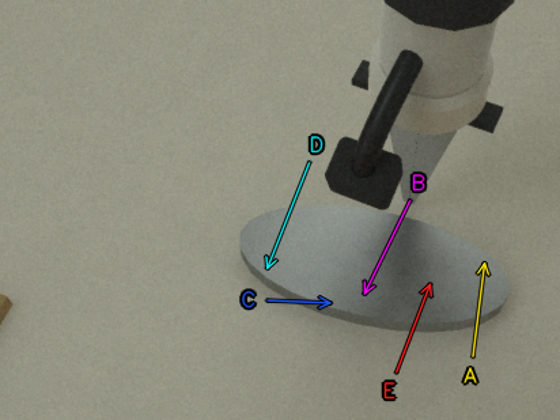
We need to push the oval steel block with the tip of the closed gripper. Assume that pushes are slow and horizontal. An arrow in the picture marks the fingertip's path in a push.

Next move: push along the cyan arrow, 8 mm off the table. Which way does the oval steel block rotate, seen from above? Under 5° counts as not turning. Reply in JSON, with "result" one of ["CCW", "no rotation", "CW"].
{"result": "CCW"}
